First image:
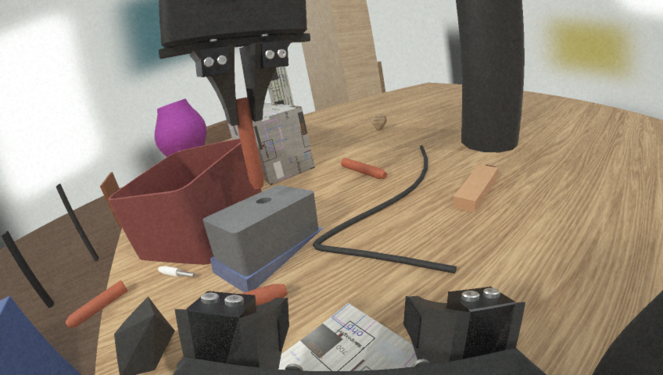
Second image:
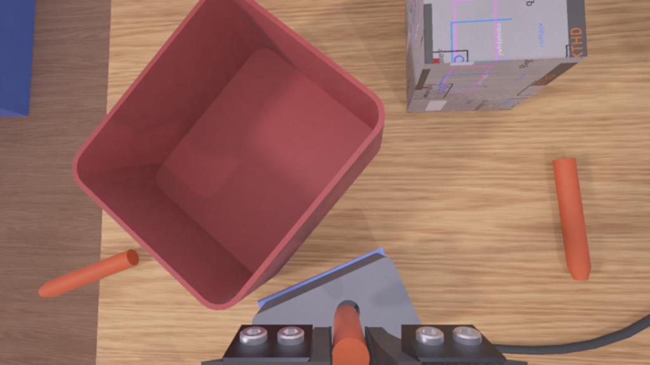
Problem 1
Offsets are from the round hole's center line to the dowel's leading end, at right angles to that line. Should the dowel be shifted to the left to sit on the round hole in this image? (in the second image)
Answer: No

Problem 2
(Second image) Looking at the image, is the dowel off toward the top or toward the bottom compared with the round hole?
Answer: It's off toward the top of the image.

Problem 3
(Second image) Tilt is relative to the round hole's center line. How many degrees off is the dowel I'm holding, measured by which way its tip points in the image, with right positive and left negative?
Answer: 2.1°

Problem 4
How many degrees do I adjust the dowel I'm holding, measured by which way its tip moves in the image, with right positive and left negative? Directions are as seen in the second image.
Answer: -2.1°

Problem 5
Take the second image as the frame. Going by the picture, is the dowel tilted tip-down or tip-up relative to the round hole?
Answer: tip-down

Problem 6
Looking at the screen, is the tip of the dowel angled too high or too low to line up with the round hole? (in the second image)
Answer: Too low

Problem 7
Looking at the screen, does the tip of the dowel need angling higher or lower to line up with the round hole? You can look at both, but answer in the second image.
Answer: Higher
